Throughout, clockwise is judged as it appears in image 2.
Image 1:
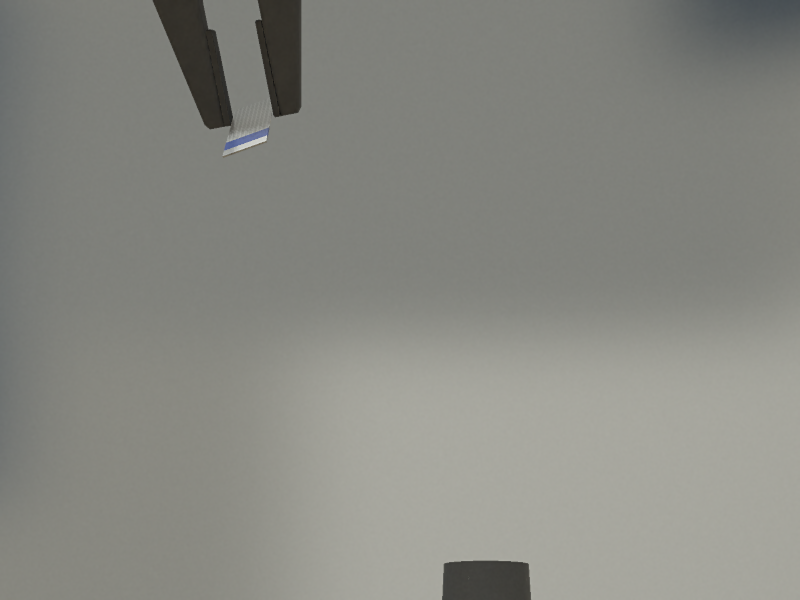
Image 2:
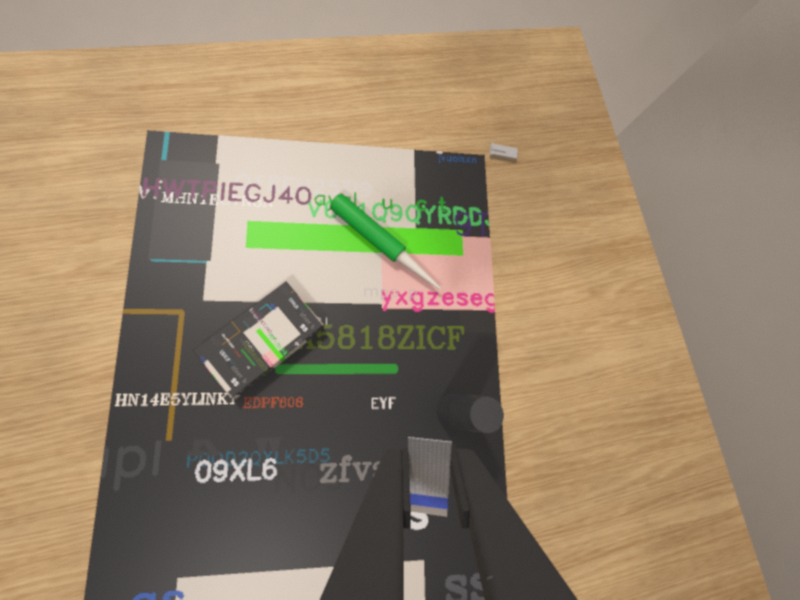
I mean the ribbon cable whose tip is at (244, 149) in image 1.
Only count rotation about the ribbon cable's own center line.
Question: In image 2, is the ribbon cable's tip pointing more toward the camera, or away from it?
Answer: Away
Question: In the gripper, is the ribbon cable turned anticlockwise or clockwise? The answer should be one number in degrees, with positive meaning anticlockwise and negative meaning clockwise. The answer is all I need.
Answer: -9
